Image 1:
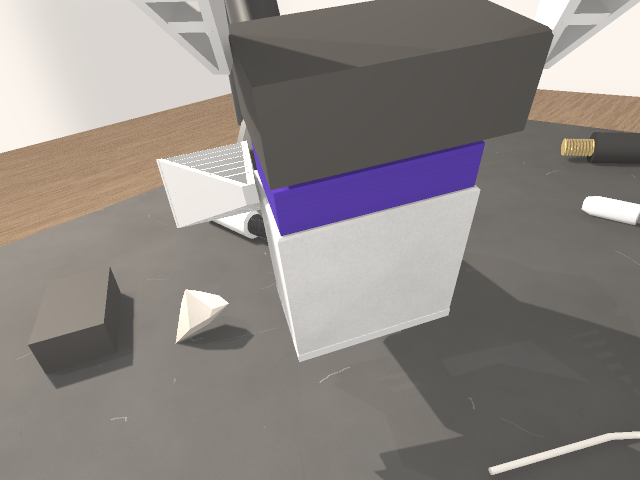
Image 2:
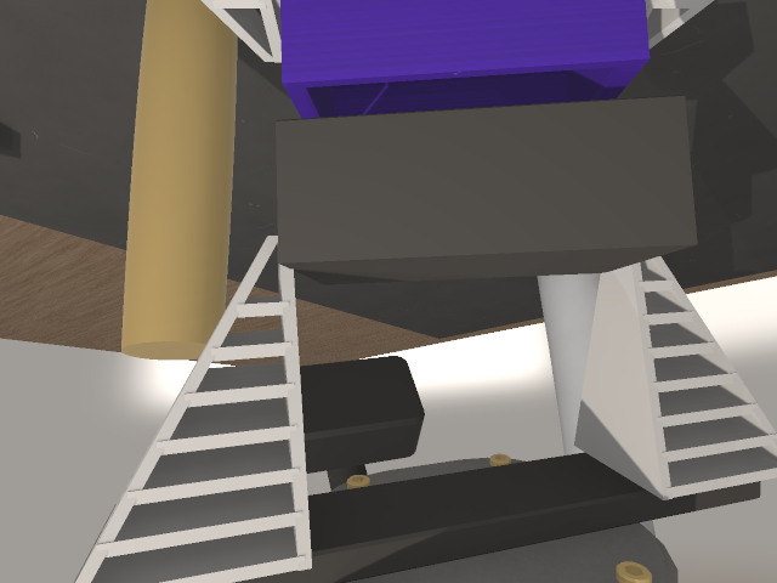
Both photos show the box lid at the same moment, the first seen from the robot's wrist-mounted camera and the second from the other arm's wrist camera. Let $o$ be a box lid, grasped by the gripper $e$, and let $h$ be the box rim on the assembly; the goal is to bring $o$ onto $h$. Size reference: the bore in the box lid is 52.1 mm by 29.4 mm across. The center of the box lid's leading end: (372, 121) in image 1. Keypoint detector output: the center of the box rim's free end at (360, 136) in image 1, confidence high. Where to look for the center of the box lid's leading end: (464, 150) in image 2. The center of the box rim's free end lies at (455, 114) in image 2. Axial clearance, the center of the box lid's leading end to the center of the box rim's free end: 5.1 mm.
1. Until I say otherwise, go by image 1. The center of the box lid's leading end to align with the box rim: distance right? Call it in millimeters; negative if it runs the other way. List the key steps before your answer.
Leading end at (372, 121), box rim at (360, 136)
Gap along the axis ≈ 5.1 mm
Pushed straight on, it lands at (371, 141)
Its miss has a component of 11.0 px right
Scale that way ≈ 4.1 px/mm
Offset = 11.0 / 4.1 = 2.7 mm
=> -2.7
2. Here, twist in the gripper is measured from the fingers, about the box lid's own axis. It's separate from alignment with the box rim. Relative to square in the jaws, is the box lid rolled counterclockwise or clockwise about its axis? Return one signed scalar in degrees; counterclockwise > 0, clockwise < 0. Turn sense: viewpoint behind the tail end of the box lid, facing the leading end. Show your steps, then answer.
Across its leading end, its midline runs from (254, 147) to (479, 98)
Square in the fingers, that would run from (252, 127) to (495, 116)
So it's rolled about 18° counterclockwise
=> 18
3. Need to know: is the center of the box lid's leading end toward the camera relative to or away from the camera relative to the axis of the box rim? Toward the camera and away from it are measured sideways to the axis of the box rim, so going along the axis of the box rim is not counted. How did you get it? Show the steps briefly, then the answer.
Image 1: leading end at (372, 121), box rim at (360, 136)
Image 2: leading end at (464, 150), box rim at (455, 114)
Let g be the gap along the axis, d the offset away from image 1's camera, and s the offset to the right in image 1
s ≈ 2.7 mm
In image 1 it looks 3.2 mm out along the axis: 0.86 g + 0.51 d - 0.01 s = 3.2
In image 2 it looks 5.9 mm out along the axis: 0.92 g - 0.35 d + 0.18 s = 5.9
Solving: g = 5.1 mm, d = -2.2 mm
=> Toward
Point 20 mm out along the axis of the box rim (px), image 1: (361, 53)
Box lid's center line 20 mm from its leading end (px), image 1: (375, 31)
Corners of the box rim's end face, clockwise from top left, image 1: (249, 130), (427, 93), (485, 142), (273, 193)
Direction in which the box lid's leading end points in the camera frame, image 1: [0.06, 0.71, 0.70]
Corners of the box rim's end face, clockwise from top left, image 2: (281, 83), (650, 58), (583, 137), (321, 152)
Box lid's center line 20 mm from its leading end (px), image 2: (470, 264)
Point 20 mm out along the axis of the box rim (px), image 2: (460, 232)
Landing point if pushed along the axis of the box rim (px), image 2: (463, 121)
